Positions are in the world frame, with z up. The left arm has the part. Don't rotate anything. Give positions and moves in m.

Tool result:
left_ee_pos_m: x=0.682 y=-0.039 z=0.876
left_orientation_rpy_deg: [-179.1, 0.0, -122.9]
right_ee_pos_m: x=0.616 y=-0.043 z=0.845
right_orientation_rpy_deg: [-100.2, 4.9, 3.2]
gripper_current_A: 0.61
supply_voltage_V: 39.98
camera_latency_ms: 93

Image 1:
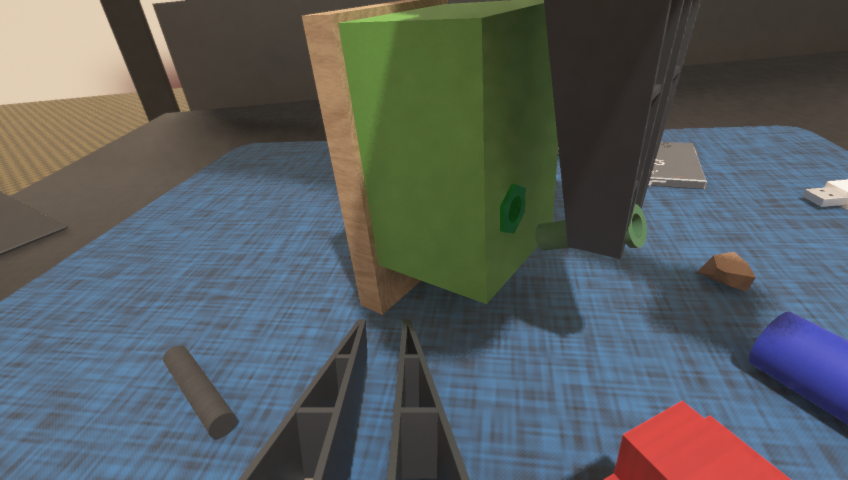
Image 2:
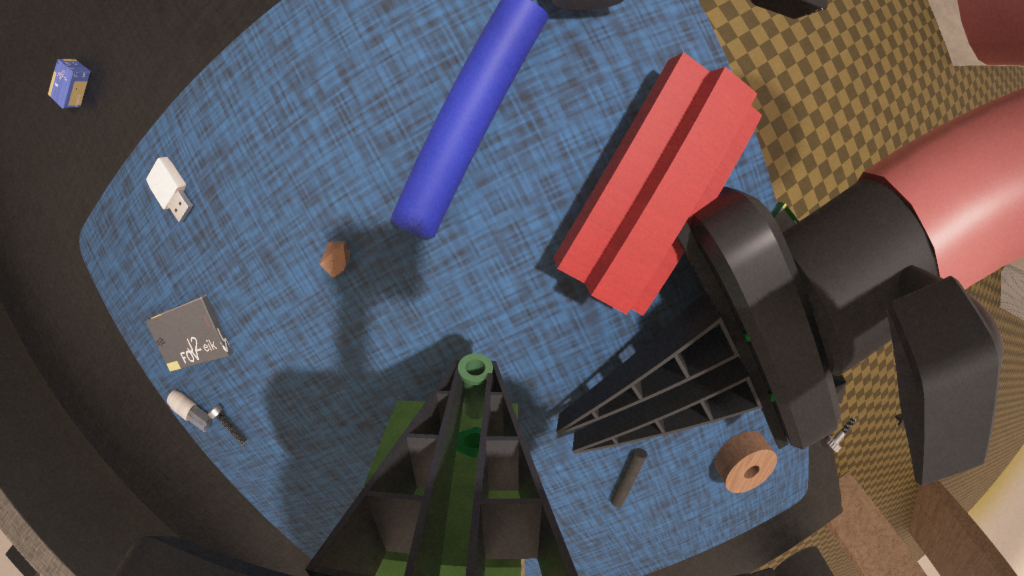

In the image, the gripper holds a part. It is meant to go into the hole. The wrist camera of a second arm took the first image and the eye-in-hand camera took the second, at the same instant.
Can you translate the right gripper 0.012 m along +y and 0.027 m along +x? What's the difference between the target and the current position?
x=0.027 y=0.012 z=0.000
